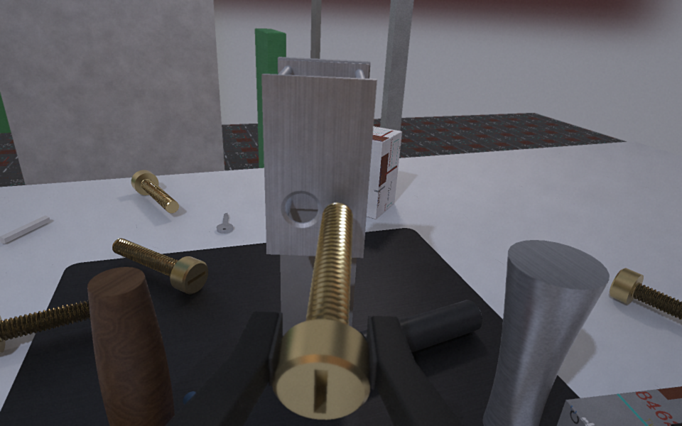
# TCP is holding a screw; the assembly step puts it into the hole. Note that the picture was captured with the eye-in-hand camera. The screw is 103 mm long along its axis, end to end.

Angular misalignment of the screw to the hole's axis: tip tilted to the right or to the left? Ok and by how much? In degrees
2° right
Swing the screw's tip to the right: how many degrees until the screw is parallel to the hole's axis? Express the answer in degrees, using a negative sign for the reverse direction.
-2
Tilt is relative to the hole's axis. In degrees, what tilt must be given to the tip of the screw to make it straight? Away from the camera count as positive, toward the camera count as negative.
+7°
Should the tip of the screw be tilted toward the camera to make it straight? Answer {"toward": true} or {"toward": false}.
{"toward": false}
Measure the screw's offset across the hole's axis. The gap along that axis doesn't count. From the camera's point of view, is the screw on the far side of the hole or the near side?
The near side
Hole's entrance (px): (301, 209)
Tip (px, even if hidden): (337, 215)
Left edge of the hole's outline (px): (284, 207)
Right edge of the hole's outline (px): (317, 211)
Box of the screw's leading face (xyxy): [323, 203, 351, 227]
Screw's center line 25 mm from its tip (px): (334, 243)
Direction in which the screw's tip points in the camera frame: [0.04, -0.51, 0.86]
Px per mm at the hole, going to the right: 1.9
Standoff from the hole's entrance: 7.5 mm
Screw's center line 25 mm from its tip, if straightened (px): (337, 238)
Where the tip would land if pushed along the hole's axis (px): (337, 209)
